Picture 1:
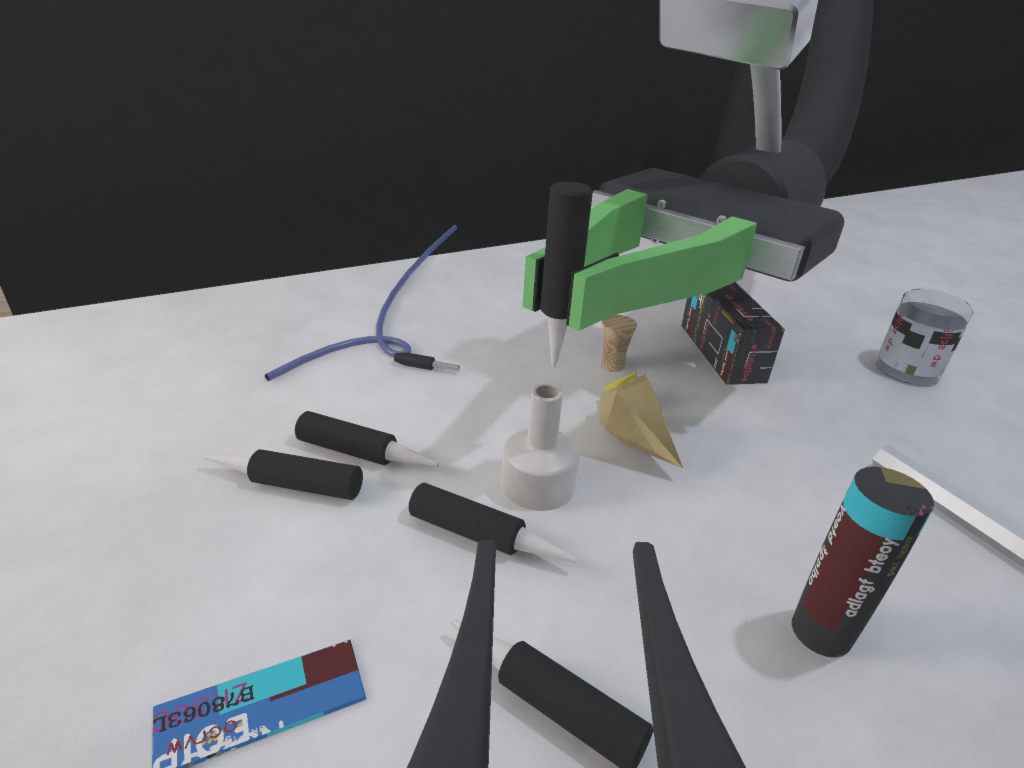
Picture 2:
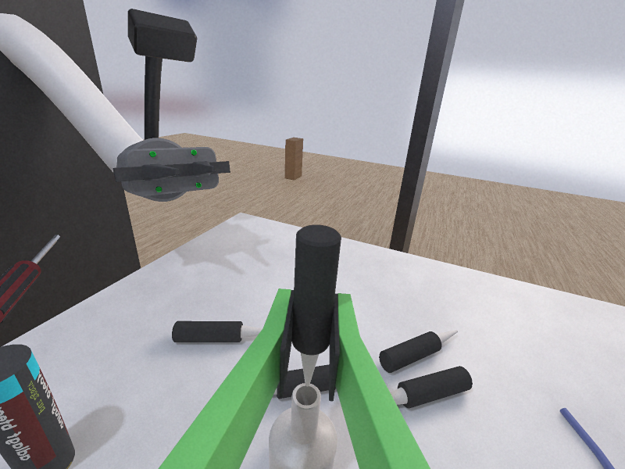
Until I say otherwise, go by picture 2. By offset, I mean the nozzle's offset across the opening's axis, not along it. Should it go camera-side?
No.
